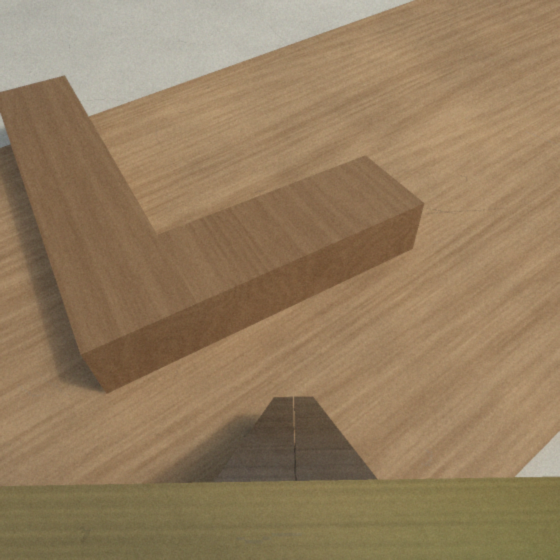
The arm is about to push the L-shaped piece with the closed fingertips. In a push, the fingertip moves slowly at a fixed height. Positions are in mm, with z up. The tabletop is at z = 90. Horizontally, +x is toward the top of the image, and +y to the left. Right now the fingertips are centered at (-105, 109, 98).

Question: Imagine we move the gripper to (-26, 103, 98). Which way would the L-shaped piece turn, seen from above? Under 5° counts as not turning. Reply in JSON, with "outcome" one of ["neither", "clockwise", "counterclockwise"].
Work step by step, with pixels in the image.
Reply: The push goes from (294, 422) to (306, 193).
In the image, it goes mostly up.
The center of mass is at (146, 209).
The push's line passes right of the center of mass.
Pushing up, right of the center of mass, turns it counterclockwise.
Answer: {"outcome": "counterclockwise"}

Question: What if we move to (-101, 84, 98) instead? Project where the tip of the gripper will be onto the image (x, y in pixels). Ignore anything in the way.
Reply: (406, 402)

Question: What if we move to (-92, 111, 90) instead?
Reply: (285, 387)
